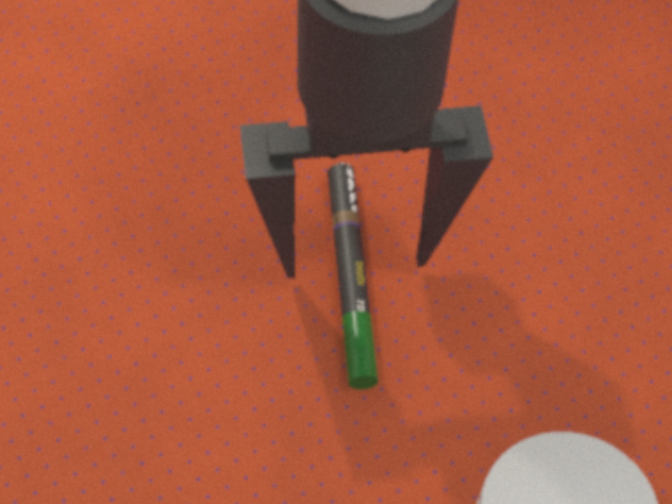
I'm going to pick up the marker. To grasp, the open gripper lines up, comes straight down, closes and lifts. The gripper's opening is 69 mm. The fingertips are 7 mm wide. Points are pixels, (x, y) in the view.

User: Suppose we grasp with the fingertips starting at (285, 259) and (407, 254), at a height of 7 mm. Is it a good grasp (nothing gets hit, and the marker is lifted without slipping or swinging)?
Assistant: Yes.
